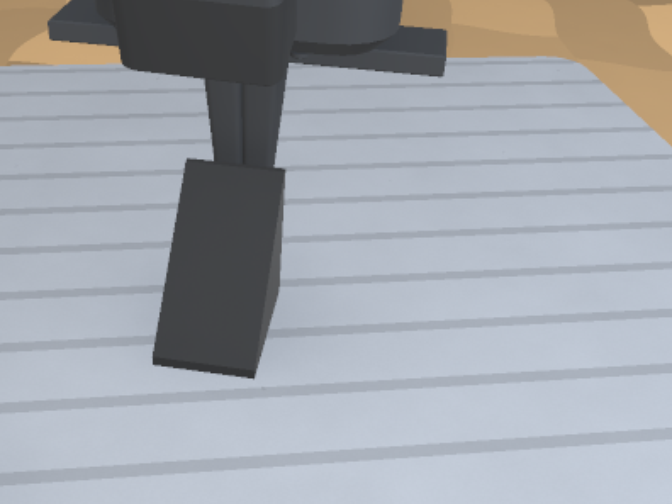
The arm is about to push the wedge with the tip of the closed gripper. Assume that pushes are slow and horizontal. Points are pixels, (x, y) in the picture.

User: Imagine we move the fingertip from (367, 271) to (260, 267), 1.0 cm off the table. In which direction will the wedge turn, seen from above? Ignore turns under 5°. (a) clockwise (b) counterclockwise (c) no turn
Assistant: b
